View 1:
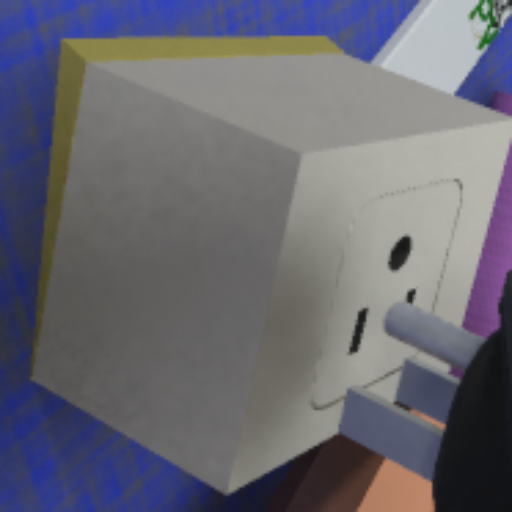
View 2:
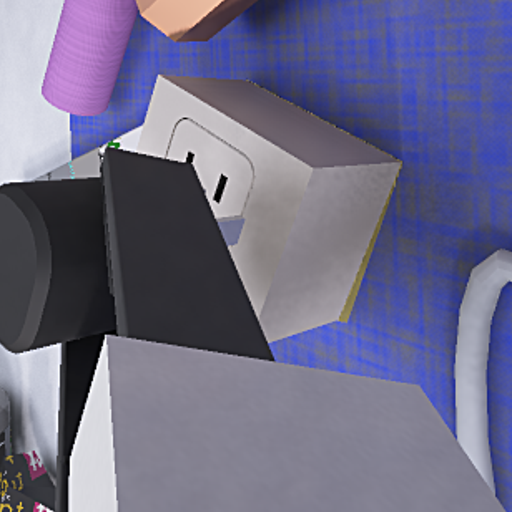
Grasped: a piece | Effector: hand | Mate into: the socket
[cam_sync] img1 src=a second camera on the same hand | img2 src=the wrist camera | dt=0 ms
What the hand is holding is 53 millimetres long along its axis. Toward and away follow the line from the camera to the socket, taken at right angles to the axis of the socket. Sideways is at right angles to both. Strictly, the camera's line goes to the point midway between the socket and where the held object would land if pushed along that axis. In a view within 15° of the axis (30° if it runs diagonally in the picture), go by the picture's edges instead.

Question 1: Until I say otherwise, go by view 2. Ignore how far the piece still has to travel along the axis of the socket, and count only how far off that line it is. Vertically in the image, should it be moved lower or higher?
Higher
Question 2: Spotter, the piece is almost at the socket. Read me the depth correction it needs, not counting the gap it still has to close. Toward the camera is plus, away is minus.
-15.0 mm
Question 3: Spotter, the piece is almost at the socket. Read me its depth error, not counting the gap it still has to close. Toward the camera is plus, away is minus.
+15.0 mm
